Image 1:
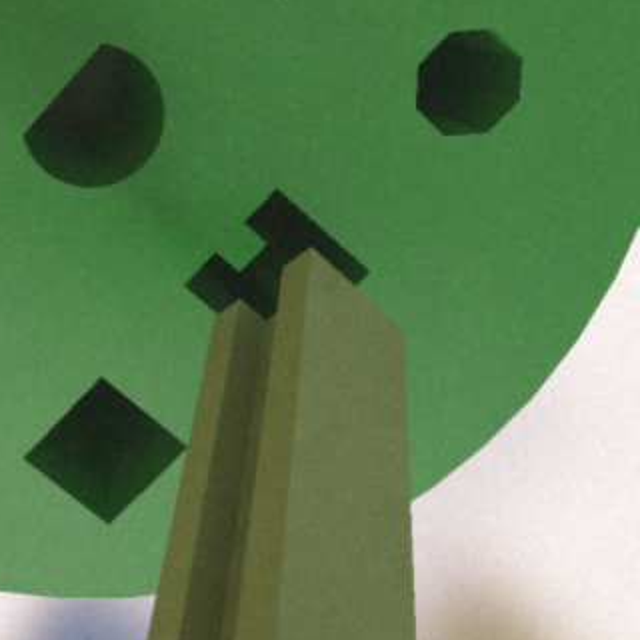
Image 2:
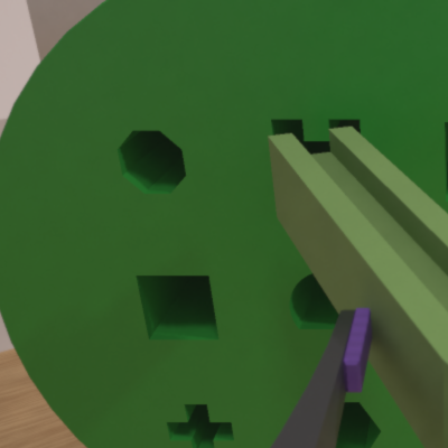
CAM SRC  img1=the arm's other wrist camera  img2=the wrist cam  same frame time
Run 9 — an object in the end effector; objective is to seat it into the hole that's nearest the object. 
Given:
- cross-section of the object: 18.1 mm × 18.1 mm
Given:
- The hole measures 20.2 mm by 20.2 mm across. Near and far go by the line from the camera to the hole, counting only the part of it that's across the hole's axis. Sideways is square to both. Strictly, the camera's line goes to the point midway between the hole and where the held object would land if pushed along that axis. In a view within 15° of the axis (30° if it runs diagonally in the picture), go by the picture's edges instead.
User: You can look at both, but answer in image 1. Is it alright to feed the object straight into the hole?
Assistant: No. Tilt the object's tail end 17° right and 16° up in the image, pivoting on its tip. Shift the object 1 mm left and 2 mm up in the image. Then push it straight in.
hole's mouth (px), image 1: (276, 278)
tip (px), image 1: (307, 320)
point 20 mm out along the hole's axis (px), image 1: (314, 323)
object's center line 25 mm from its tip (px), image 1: (296, 438)
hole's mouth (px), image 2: (319, 162)
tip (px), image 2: (312, 170)
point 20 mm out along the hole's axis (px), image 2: (304, 190)
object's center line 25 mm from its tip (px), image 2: (346, 210)
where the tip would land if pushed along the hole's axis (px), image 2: (321, 153)
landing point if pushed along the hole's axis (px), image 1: (283, 291)

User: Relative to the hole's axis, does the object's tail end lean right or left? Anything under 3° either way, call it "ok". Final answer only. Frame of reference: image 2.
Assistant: right
